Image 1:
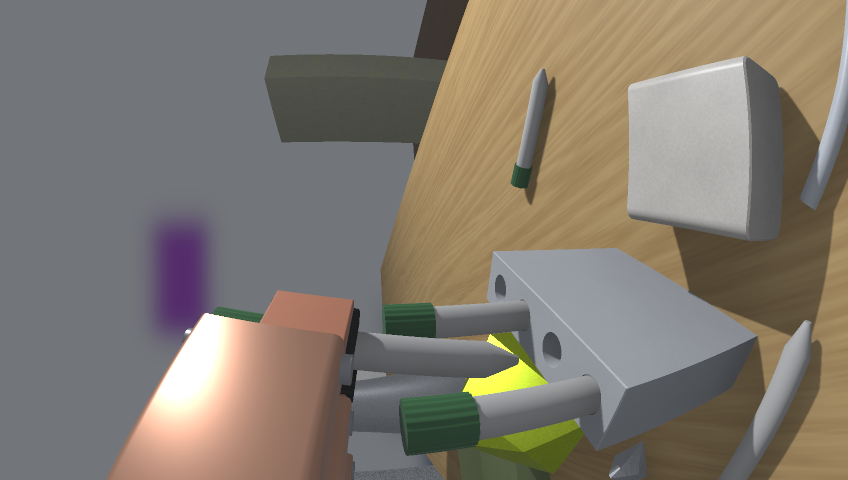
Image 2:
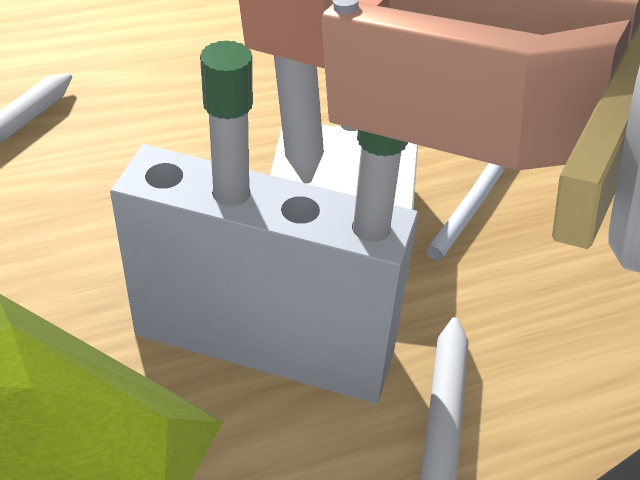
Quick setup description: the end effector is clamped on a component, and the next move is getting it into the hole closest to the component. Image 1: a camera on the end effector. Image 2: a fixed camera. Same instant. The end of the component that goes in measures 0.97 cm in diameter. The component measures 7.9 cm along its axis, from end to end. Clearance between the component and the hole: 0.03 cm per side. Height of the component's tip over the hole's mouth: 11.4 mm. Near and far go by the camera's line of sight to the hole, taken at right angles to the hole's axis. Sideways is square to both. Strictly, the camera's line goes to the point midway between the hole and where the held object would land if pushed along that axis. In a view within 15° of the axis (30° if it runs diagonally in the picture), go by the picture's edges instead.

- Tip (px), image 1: (517, 360)
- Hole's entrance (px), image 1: (551, 350)
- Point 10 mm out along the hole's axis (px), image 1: (519, 354)
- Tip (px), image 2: (307, 180)
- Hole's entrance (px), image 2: (300, 209)
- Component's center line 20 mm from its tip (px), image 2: (300, 113)
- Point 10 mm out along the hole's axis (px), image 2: (301, 182)
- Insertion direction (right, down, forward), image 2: [-0.04, 0.69, 0.73]
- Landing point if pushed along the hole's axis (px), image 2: (305, 212)
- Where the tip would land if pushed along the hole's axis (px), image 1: (553, 354)
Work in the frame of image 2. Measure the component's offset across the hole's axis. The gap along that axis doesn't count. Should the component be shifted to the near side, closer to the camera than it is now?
No
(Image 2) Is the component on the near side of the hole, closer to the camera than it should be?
Yes
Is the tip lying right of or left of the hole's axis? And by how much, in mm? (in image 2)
1 mm right
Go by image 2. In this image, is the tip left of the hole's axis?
No
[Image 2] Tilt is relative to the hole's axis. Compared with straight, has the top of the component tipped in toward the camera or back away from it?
It has tipped 6 degrees back away from the camera.
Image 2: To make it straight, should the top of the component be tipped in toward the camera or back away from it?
It should be tipped 6 degrees in toward the camera.
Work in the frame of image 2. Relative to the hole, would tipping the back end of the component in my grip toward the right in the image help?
Yes
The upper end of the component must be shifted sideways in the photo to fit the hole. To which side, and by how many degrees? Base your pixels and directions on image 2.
Right, 7°
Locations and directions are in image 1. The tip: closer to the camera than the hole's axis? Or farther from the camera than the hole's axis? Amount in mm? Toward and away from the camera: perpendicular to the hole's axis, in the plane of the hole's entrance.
1 mm closer
